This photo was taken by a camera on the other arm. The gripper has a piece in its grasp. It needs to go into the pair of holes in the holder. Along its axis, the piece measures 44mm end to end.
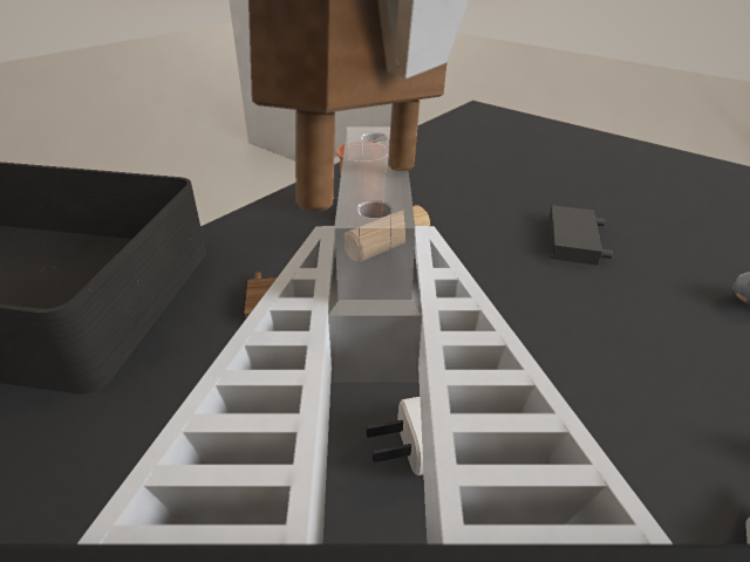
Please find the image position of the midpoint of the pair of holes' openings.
[375, 168]
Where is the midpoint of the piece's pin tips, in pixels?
[364, 185]
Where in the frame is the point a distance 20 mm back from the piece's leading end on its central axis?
[373, 19]
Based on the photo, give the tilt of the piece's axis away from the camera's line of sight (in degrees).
77 degrees
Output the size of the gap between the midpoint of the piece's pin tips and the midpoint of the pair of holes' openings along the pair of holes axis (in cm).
0.4 cm
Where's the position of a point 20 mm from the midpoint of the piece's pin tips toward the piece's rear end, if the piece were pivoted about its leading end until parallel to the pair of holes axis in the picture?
[362, 21]
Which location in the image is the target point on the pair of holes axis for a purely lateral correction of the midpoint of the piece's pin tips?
[375, 147]
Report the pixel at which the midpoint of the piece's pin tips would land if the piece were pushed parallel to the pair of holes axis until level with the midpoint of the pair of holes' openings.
[364, 208]
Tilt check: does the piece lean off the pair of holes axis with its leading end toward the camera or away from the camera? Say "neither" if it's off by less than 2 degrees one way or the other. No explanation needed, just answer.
Toward
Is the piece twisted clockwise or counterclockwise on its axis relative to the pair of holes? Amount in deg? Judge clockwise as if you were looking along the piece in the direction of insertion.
Clockwise, 24 degrees
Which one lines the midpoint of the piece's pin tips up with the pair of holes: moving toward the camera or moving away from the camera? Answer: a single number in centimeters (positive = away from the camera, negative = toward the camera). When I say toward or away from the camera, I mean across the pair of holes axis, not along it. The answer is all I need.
1.3
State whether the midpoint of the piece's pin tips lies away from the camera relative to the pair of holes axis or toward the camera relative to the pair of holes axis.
Toward
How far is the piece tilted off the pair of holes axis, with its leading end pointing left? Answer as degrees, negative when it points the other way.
4
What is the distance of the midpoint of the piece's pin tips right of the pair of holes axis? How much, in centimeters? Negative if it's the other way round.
-0.2
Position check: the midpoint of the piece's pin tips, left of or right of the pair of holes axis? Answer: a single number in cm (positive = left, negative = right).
0.2
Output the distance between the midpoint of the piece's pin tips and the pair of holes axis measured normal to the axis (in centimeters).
1.3 cm
